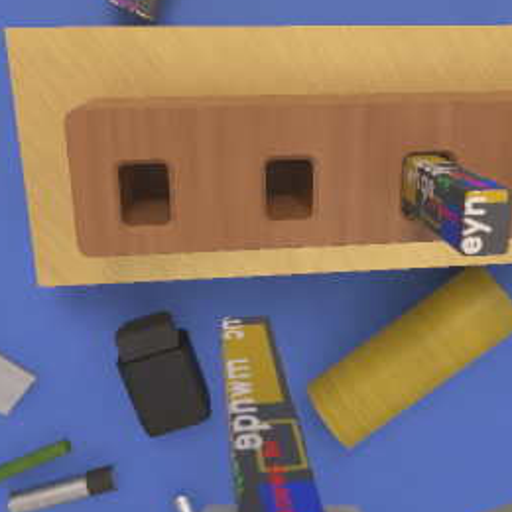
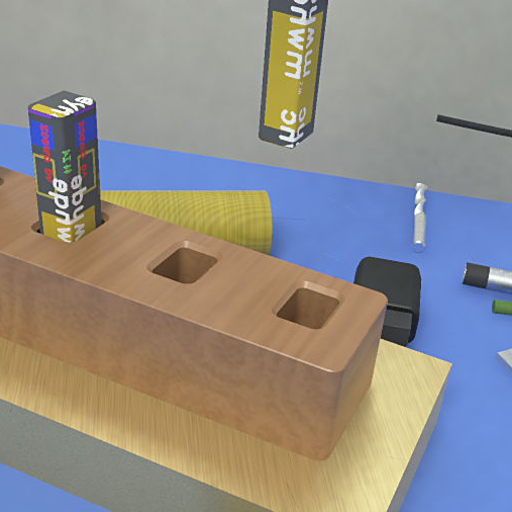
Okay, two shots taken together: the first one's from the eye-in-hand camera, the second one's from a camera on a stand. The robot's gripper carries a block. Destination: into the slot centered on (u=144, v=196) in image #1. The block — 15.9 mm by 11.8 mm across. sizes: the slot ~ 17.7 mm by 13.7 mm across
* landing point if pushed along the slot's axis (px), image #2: [276, 234]
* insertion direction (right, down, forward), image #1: [-0.12, -0.30, 0.95]
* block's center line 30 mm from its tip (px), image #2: [295, 37]

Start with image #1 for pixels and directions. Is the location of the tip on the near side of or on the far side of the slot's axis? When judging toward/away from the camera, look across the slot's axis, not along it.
far side

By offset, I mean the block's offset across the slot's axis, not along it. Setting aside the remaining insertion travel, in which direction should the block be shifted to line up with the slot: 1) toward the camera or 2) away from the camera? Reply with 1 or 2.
1
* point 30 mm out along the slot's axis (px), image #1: [135, 227]
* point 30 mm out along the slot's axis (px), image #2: [320, 213]
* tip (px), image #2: [286, 136]
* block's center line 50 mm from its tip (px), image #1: [270, 484]

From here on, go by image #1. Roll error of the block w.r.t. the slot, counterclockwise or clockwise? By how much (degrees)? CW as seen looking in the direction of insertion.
0 degrees
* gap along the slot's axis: 34.7 mm
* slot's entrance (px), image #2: [309, 303]
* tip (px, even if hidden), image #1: [246, 345]
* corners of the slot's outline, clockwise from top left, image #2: [300, 281], [342, 296], [318, 327], [274, 312]
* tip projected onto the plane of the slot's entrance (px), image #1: [236, 290]

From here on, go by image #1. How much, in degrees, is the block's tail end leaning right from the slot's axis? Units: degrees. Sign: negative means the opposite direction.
0
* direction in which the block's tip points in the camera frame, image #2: [-0.15, 0.83, 0.54]
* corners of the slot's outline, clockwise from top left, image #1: [116, 165], [167, 164], [171, 226], [121, 228]

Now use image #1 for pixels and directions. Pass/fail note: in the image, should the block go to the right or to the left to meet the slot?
To the left

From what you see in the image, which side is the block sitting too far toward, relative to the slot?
The right

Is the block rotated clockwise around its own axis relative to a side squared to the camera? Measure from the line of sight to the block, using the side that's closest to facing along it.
yes
